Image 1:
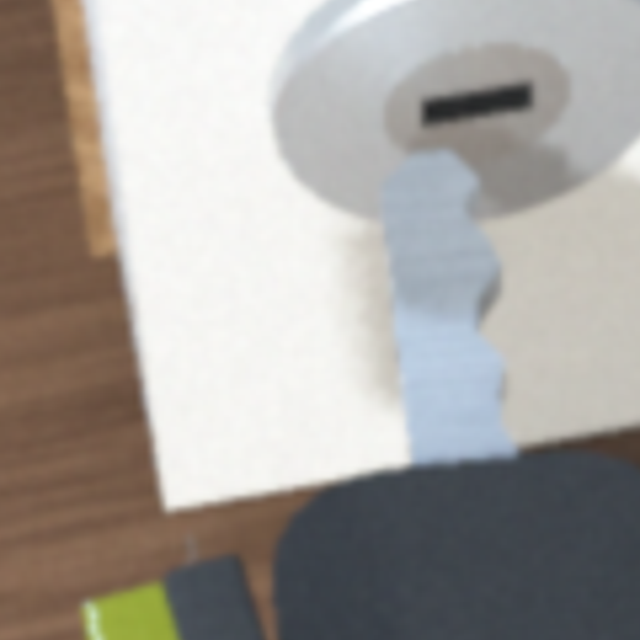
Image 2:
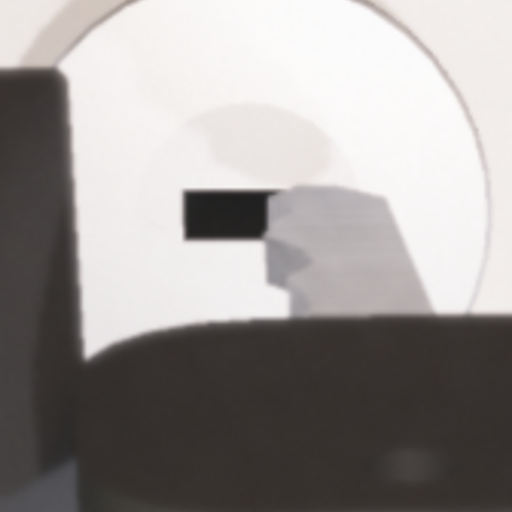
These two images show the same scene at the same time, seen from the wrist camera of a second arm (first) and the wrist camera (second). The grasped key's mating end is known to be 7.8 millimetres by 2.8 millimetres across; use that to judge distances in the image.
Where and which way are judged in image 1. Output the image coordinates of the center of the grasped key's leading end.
(432, 164)

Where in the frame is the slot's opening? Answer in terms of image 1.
(477, 103)

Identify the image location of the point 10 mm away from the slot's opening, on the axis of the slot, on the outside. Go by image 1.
(506, 214)

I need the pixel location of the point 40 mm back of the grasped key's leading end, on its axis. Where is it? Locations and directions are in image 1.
(490, 613)

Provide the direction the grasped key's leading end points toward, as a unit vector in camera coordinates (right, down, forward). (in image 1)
[-0.11, -0.69, 0.72]

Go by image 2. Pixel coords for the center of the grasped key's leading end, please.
(316, 207)

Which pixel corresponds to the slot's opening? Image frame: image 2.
(250, 215)

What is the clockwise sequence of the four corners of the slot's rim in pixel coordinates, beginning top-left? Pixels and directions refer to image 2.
(181, 188), (318, 188), (318, 241), (182, 241)

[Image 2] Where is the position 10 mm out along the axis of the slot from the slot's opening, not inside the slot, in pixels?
(241, 236)

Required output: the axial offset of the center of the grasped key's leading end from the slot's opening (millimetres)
4 mm

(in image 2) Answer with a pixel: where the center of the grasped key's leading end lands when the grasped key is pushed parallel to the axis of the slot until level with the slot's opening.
(317, 199)

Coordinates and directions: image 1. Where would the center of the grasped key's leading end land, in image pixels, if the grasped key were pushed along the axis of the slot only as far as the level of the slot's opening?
(421, 121)

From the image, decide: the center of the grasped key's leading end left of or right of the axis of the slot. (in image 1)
left

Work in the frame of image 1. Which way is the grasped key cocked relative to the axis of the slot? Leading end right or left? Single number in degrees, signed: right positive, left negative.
5

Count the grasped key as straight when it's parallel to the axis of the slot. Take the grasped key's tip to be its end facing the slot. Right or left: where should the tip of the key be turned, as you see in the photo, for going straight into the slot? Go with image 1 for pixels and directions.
left

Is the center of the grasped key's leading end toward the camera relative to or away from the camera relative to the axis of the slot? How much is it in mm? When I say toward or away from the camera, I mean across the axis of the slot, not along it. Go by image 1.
0 mm

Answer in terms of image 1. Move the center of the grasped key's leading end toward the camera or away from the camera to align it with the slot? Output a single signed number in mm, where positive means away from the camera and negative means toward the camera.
0

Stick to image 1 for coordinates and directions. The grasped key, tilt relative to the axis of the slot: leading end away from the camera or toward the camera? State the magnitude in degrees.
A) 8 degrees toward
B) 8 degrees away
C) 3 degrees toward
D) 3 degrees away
B

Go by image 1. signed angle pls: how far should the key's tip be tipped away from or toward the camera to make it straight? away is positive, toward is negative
-8°

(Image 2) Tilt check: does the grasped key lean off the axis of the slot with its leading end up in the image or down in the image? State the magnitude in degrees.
up, 8 degrees

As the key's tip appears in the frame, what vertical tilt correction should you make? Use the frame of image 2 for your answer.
Tip tilted down

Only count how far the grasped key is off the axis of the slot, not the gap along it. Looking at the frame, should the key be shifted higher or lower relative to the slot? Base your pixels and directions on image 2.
Lower

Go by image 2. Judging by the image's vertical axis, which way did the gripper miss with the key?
Up
